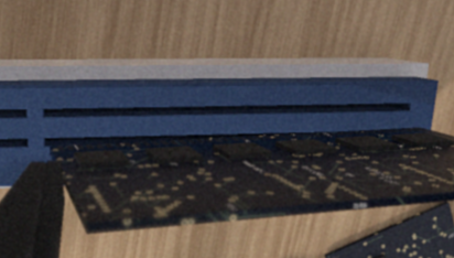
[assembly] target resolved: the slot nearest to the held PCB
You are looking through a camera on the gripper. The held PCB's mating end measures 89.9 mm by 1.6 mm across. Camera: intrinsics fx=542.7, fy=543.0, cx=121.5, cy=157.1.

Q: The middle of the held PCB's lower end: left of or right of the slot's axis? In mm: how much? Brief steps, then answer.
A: Leading end at (250, 139), slot at (233, 138)
Gap along the axis ≈ 9.3 mm
Pushed straight in, it lands at (236, 130)
Its miss has a component of 3.4 px right
Scale that way ≈ 4.02 px/mm
Offset = 3.4 / 4.02 = 0.8 mm
Final answer: 0.8 mm right
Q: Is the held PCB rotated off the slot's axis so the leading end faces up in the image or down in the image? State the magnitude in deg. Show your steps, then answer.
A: Leading end at (250, 139)
30 mm back along its center line: (330, 177)
If it were straight, that would be at (310, 177)
The difference has a component of 0.8 px down in the image
At about 5.6 px/mm, that's 0.8 / 5.6 = 0.1 mm
Its tail end leans asin(0.1 / 30) = 0° that way
Final answer: 0°
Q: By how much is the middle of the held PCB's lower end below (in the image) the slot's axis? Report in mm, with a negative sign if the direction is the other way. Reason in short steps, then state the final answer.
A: Leading end at (250, 139), slot at (233, 138)
Gap along the axis ≈ 9.3 mm
Pushed straight in, it lands at (236, 130)
Its miss has a component of 7.2 px up in the image
Scale that way ≈ 4.06 px/mm
Offset = 7.2 / 4.06 = 1.8 mm
Final answer: -1.8
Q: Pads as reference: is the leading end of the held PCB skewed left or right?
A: left
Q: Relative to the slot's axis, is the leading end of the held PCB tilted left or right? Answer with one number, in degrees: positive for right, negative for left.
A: -7
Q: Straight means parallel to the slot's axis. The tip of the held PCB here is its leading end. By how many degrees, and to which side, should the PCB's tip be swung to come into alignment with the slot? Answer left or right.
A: 7 degrees, right
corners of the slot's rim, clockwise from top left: (52, 137), (400, 130), (399, 138), (52, 146)
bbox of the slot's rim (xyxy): [52, 130, 400, 146]
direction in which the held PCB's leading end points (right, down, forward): [-0.24, -0.25, 0.94]
